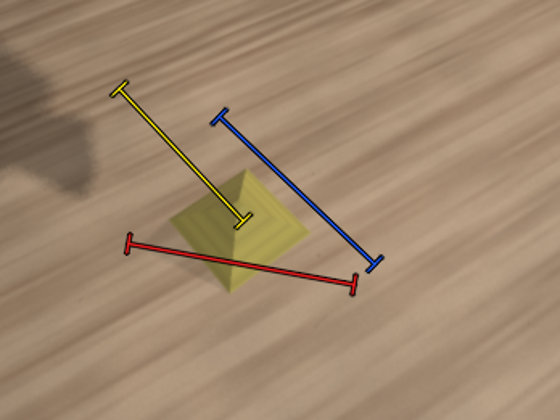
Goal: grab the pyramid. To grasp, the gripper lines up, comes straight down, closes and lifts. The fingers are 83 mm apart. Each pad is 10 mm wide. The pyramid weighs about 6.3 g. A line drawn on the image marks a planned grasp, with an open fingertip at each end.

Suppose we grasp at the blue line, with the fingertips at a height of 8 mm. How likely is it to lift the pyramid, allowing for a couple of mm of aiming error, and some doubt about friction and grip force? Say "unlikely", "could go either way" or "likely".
unlikely
